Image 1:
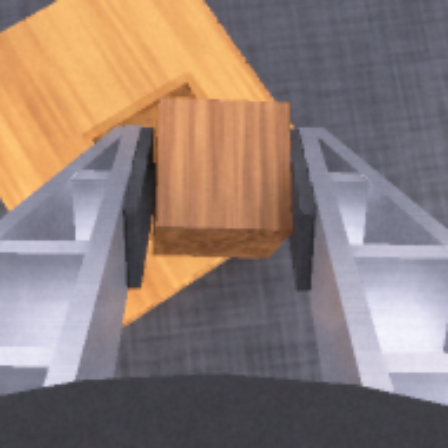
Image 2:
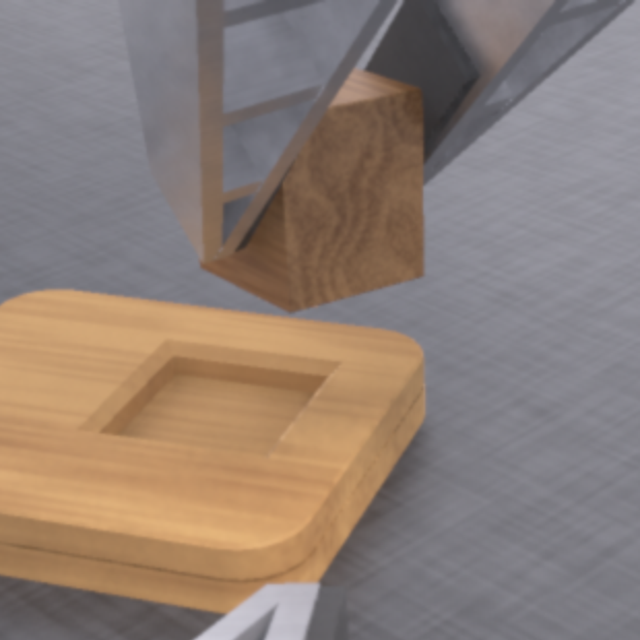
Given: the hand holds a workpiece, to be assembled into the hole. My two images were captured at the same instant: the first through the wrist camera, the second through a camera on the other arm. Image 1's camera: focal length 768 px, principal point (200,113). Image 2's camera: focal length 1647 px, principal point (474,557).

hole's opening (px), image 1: (169,154)
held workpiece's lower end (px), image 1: (210,200)
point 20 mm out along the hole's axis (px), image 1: (165,125)
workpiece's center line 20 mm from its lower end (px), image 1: (222,167)
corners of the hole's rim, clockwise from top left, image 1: (90,137), (186,79), (248,170), (150,233)
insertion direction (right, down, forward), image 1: [-0.01, 0.30, 0.95]
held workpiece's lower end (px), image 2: (311,273)
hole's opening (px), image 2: (214,394)
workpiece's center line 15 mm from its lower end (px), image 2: (306,151)
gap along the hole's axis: 19.4 mm
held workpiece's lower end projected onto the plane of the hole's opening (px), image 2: (321,411)
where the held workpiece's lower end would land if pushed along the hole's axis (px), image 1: (208,219)
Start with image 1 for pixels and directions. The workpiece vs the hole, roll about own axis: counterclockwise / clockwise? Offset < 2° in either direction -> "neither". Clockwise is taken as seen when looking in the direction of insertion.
clockwise
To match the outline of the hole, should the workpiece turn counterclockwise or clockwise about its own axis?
counterclockwise
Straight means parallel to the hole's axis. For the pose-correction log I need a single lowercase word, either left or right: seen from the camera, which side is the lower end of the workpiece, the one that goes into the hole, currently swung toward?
left
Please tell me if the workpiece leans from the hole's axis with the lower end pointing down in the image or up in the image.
down
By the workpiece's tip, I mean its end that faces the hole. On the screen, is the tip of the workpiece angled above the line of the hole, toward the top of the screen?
No
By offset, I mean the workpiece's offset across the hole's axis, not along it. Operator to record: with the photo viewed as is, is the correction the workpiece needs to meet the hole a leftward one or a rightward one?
Leftward
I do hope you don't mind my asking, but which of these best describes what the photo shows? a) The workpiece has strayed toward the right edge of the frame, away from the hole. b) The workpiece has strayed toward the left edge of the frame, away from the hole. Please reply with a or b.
a
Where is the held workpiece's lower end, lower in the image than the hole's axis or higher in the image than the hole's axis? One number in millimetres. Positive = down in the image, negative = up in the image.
+13.2
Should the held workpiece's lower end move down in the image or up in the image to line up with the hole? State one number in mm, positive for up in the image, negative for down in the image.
+13.2
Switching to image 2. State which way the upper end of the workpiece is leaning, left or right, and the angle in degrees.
Right, 2 degrees
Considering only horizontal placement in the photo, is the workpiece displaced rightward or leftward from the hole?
It's displaced rightward.
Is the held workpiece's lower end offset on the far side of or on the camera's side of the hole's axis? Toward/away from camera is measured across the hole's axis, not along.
camera's side
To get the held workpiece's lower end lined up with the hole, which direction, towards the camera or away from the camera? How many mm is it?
away, 7.0 mm
